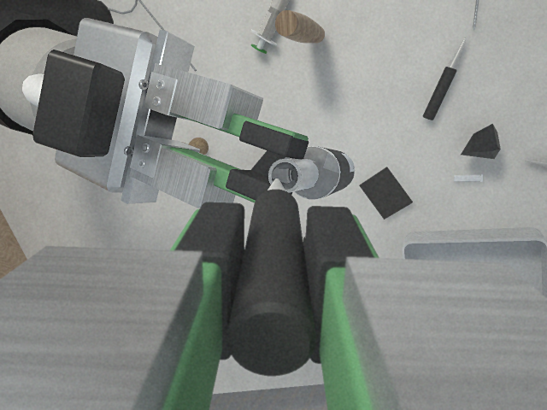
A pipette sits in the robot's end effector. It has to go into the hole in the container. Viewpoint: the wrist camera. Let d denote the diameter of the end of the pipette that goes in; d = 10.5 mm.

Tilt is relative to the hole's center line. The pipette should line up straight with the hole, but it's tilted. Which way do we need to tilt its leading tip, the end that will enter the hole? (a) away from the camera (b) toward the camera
b
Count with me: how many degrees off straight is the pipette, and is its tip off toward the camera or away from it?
16 degrees, away from the camera.
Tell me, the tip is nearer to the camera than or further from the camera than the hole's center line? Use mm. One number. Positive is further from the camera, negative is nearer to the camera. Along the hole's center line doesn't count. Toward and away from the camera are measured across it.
0.3
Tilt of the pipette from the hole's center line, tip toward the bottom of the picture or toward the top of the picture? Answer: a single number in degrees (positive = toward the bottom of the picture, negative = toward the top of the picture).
-15
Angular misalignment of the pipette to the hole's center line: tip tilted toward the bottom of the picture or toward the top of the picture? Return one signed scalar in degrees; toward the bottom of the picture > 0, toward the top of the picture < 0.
-15
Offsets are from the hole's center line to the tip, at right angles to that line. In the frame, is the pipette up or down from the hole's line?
It's down from the line in the frame.
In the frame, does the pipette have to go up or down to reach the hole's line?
It has to go up in the frame.
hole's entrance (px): (284, 176)
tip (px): (276, 181)
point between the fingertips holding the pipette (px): (274, 246)
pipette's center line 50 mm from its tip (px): (275, 235)
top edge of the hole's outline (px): (282, 162)
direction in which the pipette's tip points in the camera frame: [0.02, -0.33, 0.95]
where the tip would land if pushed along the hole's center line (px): (284, 180)
